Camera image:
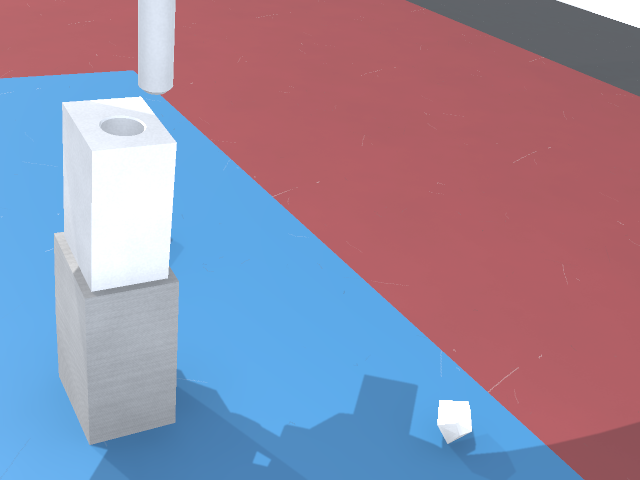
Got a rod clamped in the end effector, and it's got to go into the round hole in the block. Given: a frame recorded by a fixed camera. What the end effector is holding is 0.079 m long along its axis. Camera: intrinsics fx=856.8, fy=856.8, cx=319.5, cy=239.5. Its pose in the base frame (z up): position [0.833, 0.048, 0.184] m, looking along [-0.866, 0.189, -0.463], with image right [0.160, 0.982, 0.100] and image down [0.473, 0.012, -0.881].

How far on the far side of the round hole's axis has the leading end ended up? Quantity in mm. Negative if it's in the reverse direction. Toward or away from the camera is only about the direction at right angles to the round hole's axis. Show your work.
Leading end at [155, 89], round hole at [122, 125]
Gap along the axis ≈ 11.3 mm
Pushed straight in, it lands at [153, 123]
Its miss has a component of 4.6 px farther from the camera
Scale that way ≈ 1.46 px/mm
Offset = 4.6 / 1.46 = 3.2 mm
So: +3.2

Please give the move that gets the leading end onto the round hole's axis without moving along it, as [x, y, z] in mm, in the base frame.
[3.2, -9.2, 0.0]

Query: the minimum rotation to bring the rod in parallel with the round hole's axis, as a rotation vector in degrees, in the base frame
[-2, -4, 0]

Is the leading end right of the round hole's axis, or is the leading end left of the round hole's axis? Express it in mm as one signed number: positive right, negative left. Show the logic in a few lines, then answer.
Leading end at [155, 89], round hole at [122, 125]
Gap along the axis ≈ 11.3 mm
Pushed straight in, it lands at [153, 123]
Its miss has a component of 30.9 px right
Scale that way ≈ 3.36 px/mm
Offset = 30.9 / 3.36 = 9.2 mm
So: +9.2

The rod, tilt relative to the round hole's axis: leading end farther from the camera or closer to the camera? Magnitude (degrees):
farther, 4°

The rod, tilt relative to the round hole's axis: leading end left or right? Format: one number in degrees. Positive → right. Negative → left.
+2

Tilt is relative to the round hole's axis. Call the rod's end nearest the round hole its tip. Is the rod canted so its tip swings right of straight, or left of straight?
Right

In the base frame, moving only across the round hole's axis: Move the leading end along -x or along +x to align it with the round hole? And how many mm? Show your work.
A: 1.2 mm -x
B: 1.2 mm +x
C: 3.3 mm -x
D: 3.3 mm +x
Move right ≈ -9.2 mm, along [-0.01, 1.00, -0.03]
Move farther from the camera ≈ -3.2 mm, along [-1.00, -0.01, 0.09]
x: -9.2 × -0.01 + -3.2 × -1.0 = 3.3 mm
So: D

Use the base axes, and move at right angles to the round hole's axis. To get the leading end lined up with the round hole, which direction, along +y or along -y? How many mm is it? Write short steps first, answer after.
Move right ≈ -9.2 mm, along [-0.01, 1.00, -0.03]
Move farther from the camera ≈ -3.2 mm, along [-1.00, -0.01, 0.09]
y: -9.2 × 1.0 + -3.2 × -0.01 = -9.2 mm
So: -y, 9.2 mm

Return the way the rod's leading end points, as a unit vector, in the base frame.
[-0.16, 0.00, -0.99]
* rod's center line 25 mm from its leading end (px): [156, 9]
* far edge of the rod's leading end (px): [155, 83]
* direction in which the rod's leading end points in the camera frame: [-0.13, 0.79, 0.60]
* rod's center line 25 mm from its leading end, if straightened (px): [159, 7]
